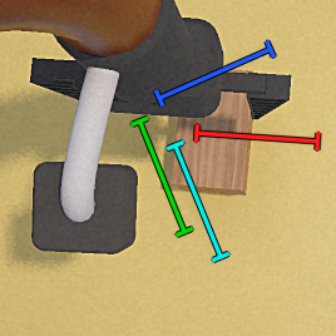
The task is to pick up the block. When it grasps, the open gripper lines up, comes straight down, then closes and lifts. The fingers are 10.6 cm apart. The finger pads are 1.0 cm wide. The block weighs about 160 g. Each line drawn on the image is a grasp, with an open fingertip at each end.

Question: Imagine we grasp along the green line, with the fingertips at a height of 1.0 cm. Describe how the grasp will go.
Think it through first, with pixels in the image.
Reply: Open fingertips: [139, 121] and [184, 231]
Way in: clear.
Between the pads: nothing. They close 0.4 cm to the side of it.
Answer: The fingers miss it, and close on air.
